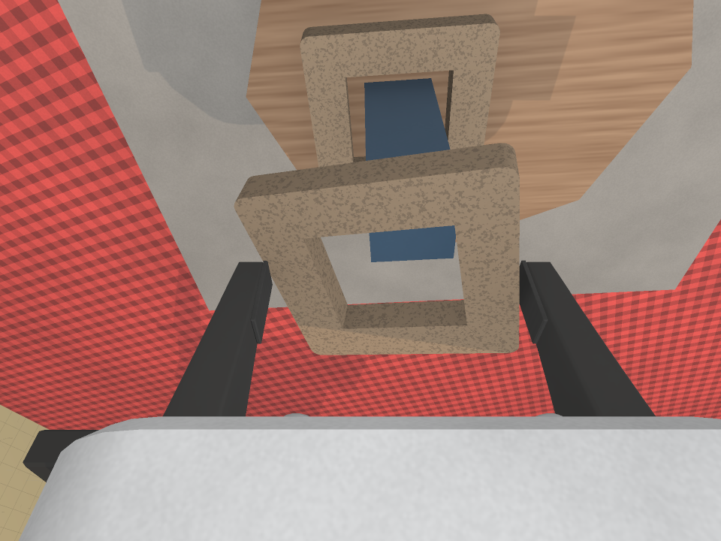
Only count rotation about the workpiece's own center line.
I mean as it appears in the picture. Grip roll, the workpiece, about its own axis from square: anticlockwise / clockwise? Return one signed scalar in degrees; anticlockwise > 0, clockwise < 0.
13.9
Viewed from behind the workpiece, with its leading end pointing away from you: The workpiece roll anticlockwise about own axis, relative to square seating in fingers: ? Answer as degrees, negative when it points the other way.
13.9
